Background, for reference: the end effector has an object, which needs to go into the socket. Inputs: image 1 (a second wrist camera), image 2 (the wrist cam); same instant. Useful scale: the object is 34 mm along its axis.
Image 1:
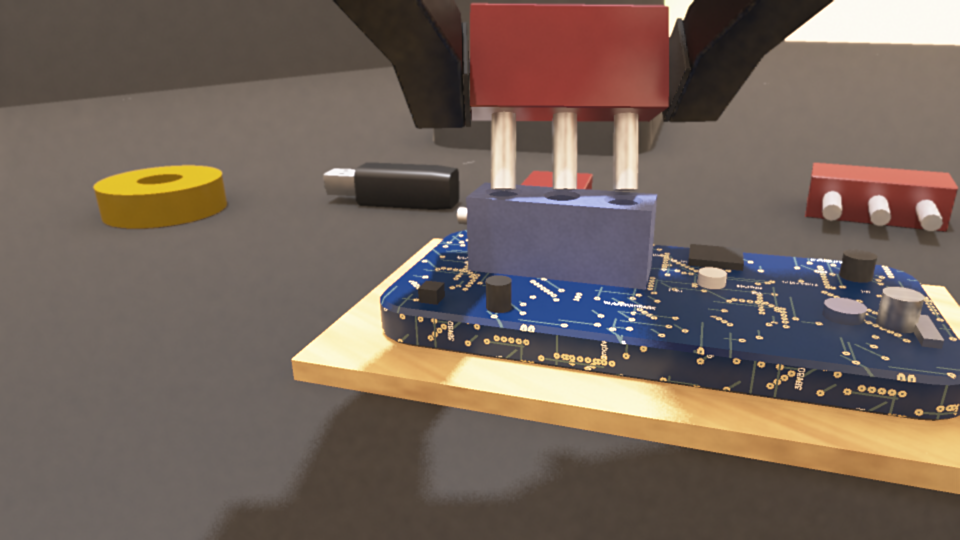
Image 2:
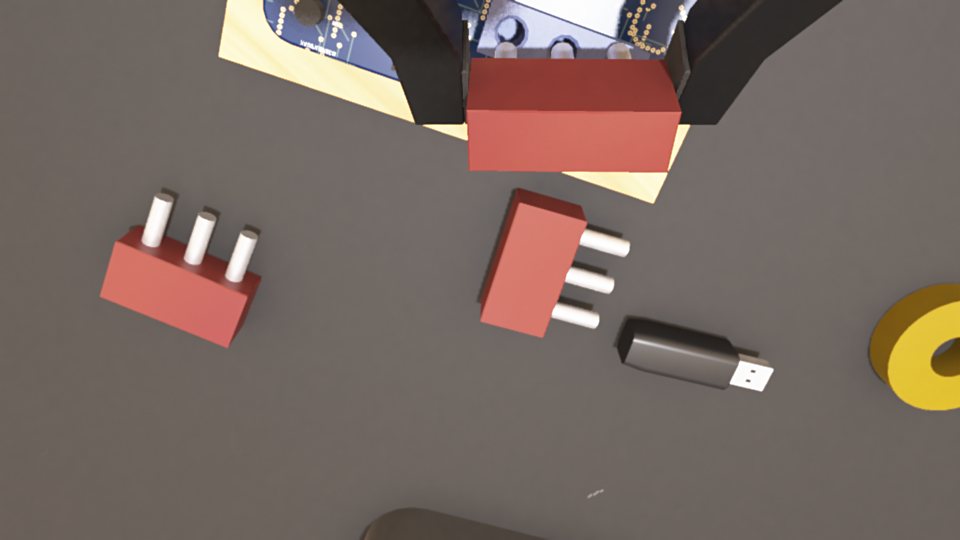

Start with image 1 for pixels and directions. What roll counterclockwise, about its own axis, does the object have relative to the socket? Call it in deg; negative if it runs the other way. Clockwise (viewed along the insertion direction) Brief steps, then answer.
Across its leading end, its midline runs from (492, 189) to (636, 189)
Matched to the socket, that would run from (495, 191) to (638, 187)
So it's rolled about 19° counterclockwise
So: +19
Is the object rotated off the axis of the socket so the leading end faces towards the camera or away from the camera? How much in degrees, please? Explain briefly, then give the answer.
If it were straight, the object would be seen about 75° from end-on
It's seen about 96° from end-on
Its tail end leans 96 - 75 = 21° away from the camera, so its leading end points towards the camera
So: 21° towards
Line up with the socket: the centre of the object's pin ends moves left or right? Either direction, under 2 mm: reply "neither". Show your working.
Leading end at (564, 189), socket at (561, 195)
Gap along the axis ≈ 1.3 mm
Pushed straight in, it lands at (564, 195)
Its miss has a component of 2.6 px right
Scale that way ≈ 5.1 px/mm
Offset = 2.6 / 5.1 = 0.5 mm
So: neither
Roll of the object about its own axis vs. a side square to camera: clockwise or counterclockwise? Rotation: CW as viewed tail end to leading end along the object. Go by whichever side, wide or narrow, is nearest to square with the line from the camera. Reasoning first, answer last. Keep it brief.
Across its leading end, its midline runs from (492, 189) to (636, 189)
Square to the camera, that would run from (492, 189) to (638, 188)
So it's rolled about 7° counterclockwise
So: counterclockwise
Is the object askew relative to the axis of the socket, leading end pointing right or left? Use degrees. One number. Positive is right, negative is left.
+1
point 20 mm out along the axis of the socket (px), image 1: (564, 91)
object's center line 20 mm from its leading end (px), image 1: (565, 86)
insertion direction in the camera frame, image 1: [0.01, 0.93, 0.38]
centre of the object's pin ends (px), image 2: (562, 52)
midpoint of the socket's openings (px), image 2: (563, 52)
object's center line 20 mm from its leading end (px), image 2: (566, 102)
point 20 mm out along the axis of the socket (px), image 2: (573, 65)
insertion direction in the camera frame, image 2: [0.01, -0.42, 0.91]
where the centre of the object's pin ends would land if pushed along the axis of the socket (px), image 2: (561, 52)
